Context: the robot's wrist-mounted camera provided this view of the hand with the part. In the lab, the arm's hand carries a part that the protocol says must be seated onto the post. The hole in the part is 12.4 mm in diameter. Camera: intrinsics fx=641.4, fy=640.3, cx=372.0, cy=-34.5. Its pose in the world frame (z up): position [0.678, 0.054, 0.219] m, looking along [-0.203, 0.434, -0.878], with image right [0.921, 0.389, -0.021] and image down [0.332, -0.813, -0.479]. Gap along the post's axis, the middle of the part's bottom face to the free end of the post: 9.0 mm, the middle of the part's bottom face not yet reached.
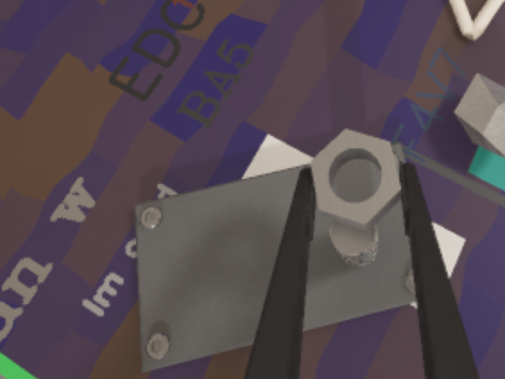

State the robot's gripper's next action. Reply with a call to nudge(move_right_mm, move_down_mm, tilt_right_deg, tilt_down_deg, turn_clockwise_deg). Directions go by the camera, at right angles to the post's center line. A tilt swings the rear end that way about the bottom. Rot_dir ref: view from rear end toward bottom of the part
nudge(-1.7, 9.4, 3, 2, 0)

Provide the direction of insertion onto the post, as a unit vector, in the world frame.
[0.00, 0.00, -1.00]

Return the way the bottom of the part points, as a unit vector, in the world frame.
[0.06, -0.01, -1.00]

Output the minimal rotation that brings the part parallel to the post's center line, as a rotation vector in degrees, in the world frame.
[1, 3, 0]

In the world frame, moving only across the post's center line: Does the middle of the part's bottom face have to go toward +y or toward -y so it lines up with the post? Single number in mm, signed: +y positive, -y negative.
-9.4
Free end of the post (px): (353, 230)
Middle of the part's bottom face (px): (358, 184)
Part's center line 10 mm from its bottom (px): (355, 175)
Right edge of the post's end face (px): (376, 230)
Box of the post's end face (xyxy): [330, 206, 376, 255]
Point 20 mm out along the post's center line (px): (348, 219)
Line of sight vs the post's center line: 7 deg
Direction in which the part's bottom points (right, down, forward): [0.07, 0.51, 0.86]
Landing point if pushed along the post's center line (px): (360, 190)
